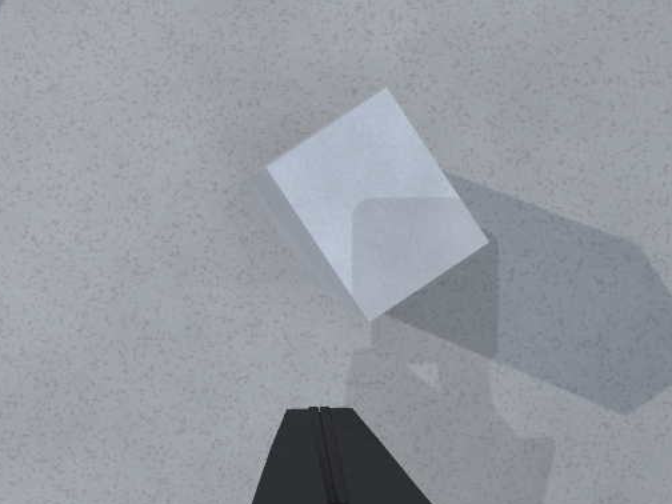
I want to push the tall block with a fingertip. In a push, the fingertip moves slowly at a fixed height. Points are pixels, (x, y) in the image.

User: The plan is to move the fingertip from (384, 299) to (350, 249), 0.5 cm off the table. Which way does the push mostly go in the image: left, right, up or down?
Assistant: up

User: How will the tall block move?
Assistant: It slides along with almost no turn.
